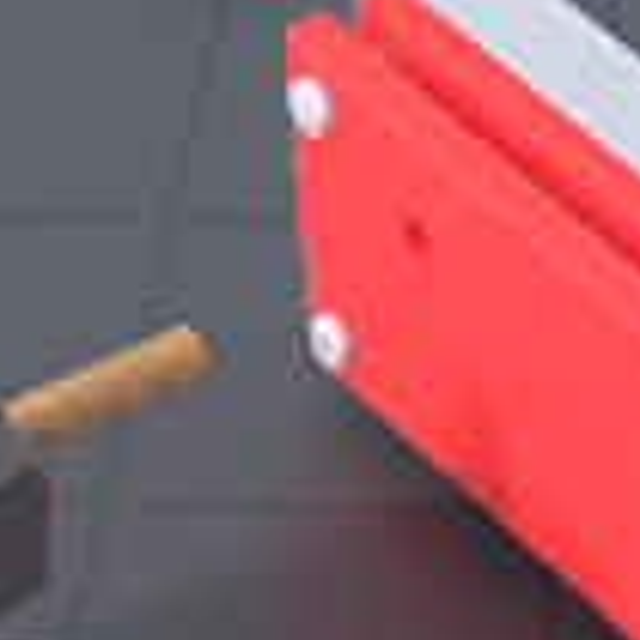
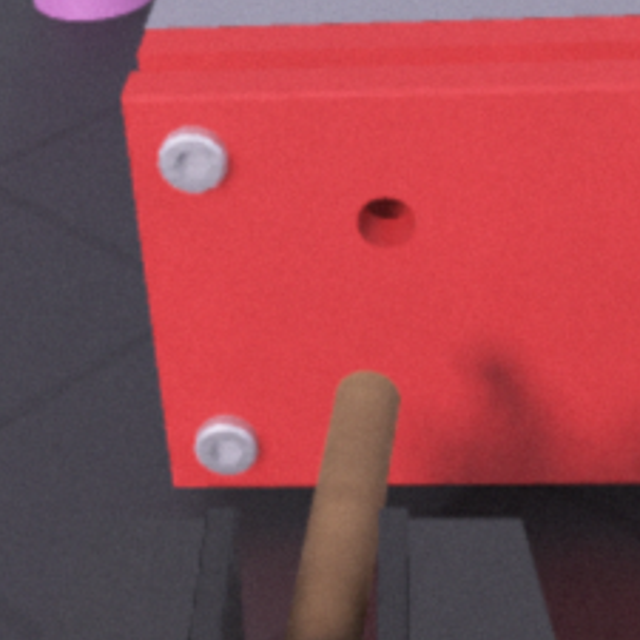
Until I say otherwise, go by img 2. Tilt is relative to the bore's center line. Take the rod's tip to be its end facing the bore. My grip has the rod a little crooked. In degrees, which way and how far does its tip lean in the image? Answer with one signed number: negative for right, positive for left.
-3°
